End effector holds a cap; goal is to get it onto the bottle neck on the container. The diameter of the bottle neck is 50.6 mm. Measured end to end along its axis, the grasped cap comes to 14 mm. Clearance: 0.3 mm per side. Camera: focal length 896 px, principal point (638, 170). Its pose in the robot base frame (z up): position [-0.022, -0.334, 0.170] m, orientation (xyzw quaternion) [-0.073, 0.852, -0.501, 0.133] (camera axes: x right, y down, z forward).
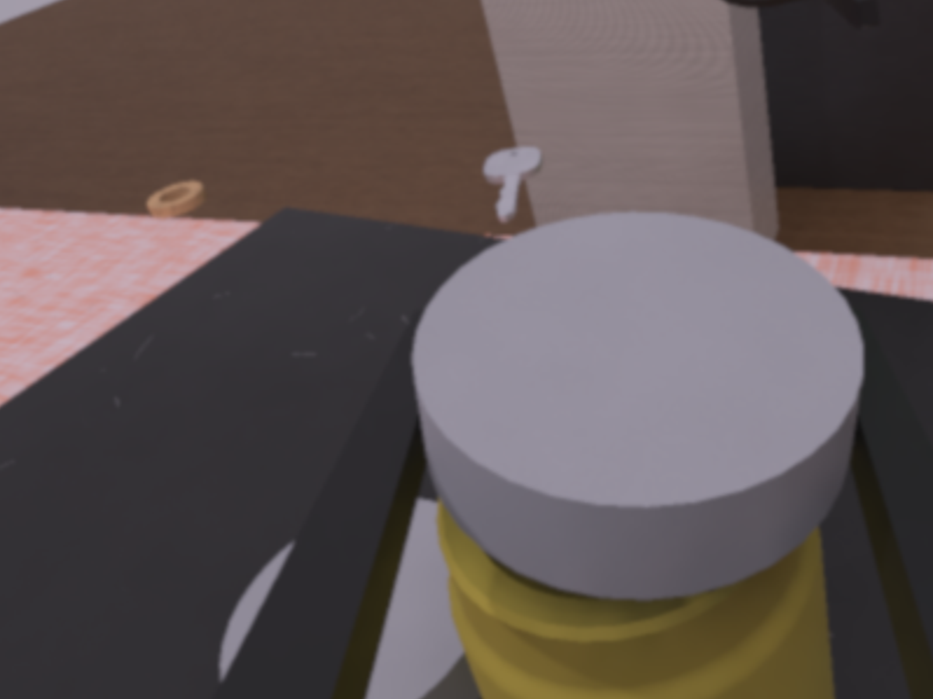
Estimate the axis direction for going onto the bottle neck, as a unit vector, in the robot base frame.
[0.00, 0.00, -1.00]
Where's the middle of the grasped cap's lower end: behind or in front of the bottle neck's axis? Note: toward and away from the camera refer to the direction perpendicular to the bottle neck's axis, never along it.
In front
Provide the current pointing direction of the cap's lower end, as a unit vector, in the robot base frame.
[0.15, 0.02, -0.99]
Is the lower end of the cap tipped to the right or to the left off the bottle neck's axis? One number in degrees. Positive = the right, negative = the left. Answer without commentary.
-9
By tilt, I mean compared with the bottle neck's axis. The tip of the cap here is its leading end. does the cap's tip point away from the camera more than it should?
yes
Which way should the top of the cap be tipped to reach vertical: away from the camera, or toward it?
away
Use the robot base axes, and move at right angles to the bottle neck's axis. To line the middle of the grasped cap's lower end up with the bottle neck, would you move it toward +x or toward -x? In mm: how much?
+x, 5 mm
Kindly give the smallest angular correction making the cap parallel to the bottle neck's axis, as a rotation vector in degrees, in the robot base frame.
[-1, 9, 0]
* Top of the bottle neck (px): (615, 465)
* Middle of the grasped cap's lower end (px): (638, 413)
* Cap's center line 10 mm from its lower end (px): (638, 355)
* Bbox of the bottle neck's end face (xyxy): [443, 350, 792, 626]
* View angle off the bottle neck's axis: 45°
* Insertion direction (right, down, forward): [0.15, 0.87, 0.46]
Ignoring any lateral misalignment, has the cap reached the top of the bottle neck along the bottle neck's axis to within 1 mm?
No
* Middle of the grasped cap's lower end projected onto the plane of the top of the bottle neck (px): (648, 463)
